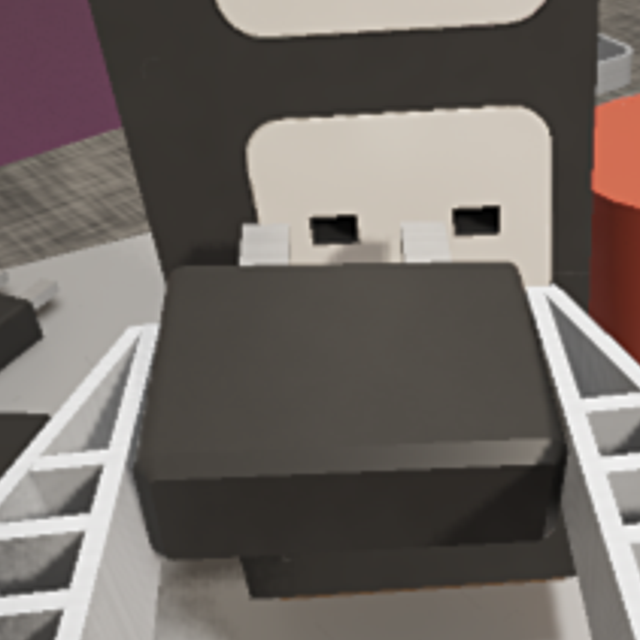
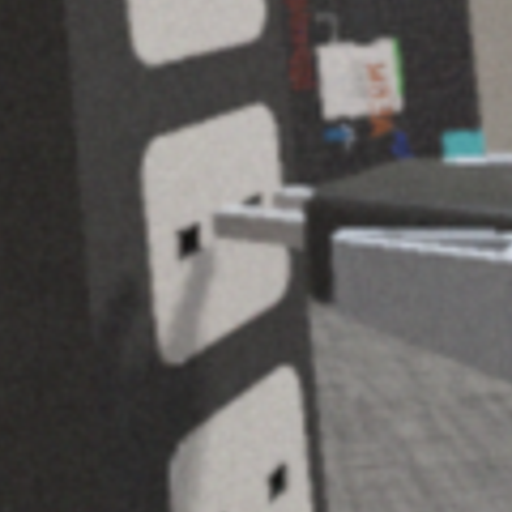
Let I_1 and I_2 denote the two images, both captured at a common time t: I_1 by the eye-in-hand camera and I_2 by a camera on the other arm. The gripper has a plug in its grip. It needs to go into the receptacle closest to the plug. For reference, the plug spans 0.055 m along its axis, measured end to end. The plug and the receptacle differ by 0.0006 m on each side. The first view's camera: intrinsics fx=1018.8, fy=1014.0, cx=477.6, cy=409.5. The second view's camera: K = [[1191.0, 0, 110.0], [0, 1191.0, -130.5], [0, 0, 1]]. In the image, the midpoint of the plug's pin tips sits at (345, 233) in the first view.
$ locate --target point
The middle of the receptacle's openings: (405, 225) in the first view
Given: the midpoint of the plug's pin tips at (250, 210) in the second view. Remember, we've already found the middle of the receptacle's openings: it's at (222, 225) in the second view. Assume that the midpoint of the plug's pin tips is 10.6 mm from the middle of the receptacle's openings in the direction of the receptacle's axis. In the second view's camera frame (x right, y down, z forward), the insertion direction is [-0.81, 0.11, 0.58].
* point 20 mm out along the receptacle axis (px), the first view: (406, 294)
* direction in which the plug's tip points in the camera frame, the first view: [-0.12, -0.66, 0.74]
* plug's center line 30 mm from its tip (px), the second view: (432, 231)
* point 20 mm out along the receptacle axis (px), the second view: (327, 233)
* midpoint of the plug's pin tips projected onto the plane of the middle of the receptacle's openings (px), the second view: (194, 206)
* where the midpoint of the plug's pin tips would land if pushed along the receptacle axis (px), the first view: (348, 199)

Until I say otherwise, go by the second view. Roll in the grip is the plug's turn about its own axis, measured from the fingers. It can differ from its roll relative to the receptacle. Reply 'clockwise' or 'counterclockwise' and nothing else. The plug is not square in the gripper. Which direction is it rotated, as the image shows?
clockwise

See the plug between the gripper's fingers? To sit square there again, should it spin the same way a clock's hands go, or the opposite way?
It should spin the opposite way to a clock's hands, by 5°.

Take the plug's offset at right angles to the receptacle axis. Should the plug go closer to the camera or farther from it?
Farther

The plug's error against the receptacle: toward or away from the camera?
Toward

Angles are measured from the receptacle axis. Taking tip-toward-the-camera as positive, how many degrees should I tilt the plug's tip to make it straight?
-4 degrees

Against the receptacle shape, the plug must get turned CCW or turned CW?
CCW
